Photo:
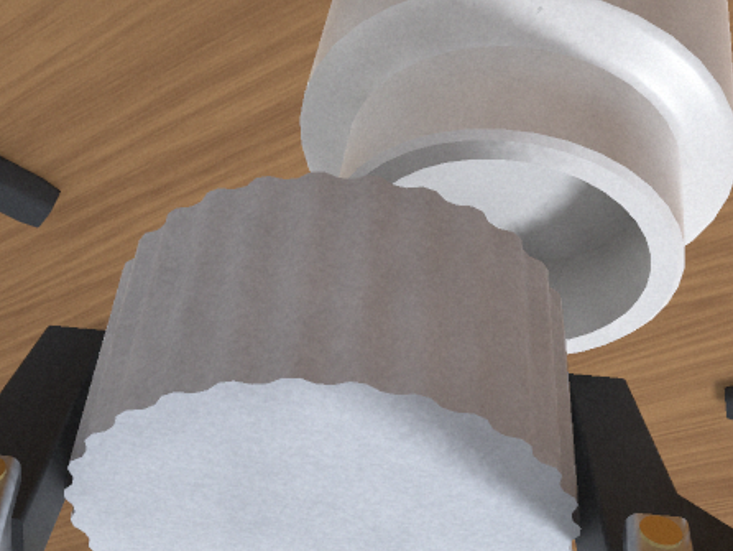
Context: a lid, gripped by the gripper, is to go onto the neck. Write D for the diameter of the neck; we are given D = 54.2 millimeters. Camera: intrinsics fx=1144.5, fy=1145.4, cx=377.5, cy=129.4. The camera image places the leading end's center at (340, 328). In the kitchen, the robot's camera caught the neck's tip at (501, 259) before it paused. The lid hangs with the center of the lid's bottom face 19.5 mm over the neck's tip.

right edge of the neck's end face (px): (671, 288)
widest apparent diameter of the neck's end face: 344 px
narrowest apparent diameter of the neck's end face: 214 px
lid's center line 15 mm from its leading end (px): (331, 421)
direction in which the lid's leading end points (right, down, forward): [0.05, -0.68, 0.73]
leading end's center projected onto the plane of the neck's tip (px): (363, 221)
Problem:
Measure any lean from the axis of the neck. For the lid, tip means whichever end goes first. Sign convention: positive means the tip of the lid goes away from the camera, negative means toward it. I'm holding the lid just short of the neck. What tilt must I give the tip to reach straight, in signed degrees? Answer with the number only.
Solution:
-3
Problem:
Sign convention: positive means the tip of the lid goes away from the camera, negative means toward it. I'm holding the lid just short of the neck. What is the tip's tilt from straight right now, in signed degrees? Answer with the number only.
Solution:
3
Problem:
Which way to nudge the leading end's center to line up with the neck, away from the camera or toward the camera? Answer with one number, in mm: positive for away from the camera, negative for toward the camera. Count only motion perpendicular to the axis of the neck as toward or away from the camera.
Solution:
3.6
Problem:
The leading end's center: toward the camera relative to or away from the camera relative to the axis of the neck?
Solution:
toward
